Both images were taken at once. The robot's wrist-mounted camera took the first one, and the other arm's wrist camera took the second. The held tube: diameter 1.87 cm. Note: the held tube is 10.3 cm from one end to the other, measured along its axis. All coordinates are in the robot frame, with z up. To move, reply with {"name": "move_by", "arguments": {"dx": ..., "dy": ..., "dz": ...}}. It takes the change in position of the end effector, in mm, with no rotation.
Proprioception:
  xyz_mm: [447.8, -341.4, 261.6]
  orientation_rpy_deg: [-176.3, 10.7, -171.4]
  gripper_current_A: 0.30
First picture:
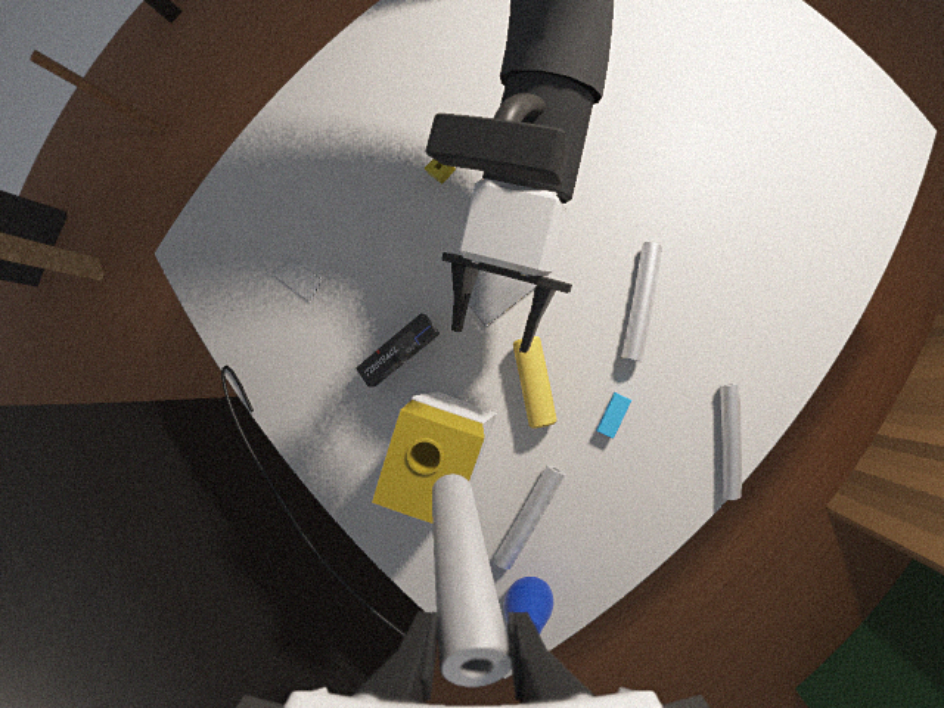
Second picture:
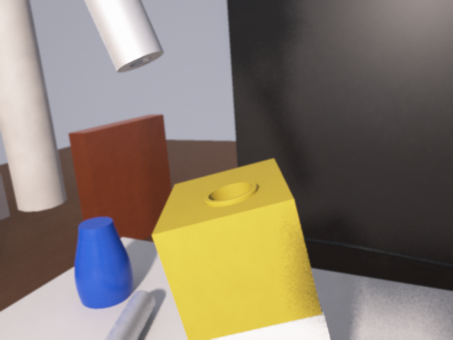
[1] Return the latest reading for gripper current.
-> 0.30 A
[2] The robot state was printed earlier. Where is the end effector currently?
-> [447.8, -341.4, 261.6]
